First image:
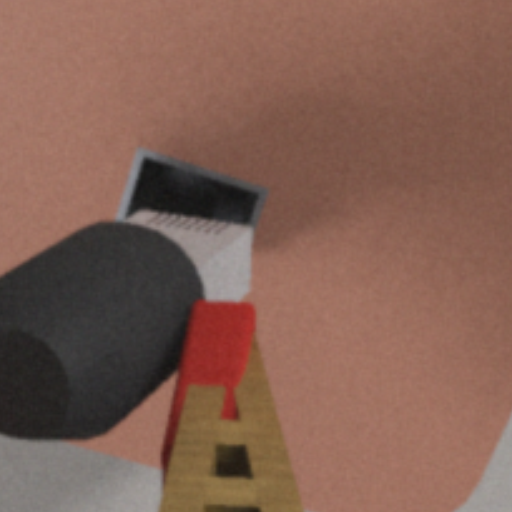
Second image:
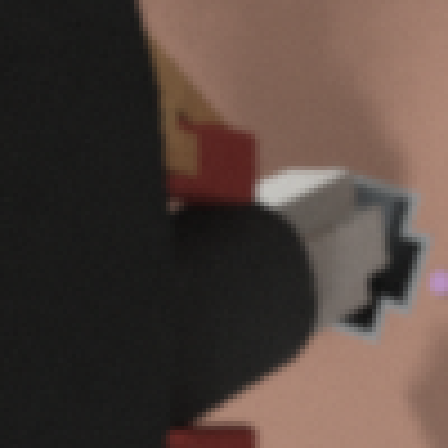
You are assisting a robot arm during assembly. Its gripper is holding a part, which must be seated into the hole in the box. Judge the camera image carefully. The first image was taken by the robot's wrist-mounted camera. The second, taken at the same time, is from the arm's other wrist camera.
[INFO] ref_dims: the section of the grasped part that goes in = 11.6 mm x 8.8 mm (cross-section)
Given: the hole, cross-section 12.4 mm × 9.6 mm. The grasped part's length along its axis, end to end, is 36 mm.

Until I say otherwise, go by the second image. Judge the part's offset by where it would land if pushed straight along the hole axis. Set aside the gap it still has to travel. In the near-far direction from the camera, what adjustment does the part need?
Move it farther from the camera.
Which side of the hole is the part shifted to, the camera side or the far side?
The camera side, 0.9 mm.
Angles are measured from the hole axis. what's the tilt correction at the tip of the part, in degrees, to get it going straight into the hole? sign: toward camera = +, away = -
-3°
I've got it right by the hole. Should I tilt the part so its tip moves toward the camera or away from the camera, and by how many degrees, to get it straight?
Tip away from the camera, 3°
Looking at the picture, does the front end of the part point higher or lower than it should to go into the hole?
higher
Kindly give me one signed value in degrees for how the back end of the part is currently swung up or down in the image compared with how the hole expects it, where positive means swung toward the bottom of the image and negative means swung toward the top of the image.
+19°
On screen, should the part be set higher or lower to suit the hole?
lower
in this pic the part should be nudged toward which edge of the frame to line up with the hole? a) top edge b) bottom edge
b
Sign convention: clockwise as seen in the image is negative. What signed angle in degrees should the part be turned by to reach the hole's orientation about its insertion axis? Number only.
-17
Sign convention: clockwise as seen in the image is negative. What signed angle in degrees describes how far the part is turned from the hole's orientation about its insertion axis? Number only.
17
